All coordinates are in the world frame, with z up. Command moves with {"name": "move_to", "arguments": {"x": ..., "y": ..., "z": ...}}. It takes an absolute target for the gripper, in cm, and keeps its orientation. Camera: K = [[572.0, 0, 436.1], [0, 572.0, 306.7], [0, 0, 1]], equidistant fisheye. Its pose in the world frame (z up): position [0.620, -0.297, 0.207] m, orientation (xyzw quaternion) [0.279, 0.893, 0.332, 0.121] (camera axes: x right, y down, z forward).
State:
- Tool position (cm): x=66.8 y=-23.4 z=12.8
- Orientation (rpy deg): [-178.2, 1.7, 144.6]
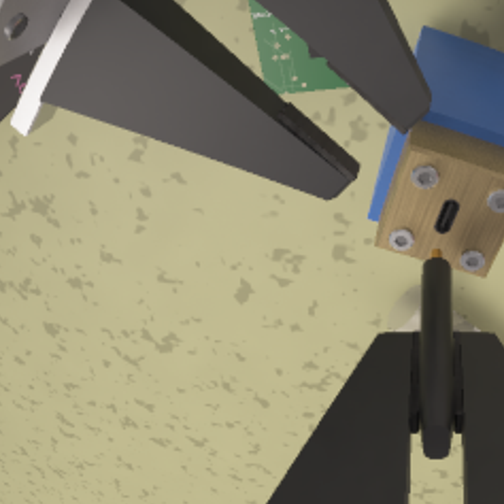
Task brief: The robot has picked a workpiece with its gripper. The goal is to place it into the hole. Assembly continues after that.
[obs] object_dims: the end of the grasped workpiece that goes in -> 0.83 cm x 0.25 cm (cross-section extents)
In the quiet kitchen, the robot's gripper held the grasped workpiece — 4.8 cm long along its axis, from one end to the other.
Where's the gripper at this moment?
x=66.8 y=-23.4 z=12.8
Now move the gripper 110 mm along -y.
{"name": "move_to", "arguments": {"x": 66.8, "y": -34.4, "z": 12.8}}
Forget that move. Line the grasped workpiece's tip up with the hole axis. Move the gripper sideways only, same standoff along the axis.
{"name": "move_to", "arguments": {"x": 66.1, "y": -23.9, "z": 12.8}}
